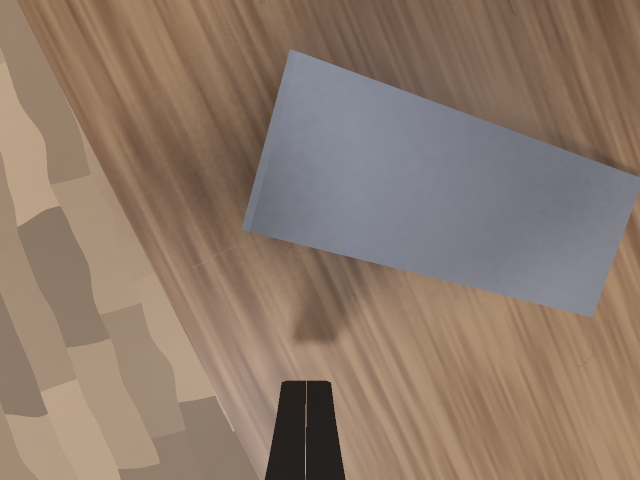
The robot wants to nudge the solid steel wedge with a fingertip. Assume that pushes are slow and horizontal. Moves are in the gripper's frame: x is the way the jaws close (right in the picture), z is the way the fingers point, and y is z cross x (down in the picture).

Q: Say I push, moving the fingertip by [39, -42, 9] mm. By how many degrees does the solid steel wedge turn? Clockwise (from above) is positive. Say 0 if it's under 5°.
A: -17

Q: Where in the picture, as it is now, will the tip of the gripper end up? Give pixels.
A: [450, 237]

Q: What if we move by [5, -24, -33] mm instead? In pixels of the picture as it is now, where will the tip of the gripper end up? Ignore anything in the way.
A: [332, 385]
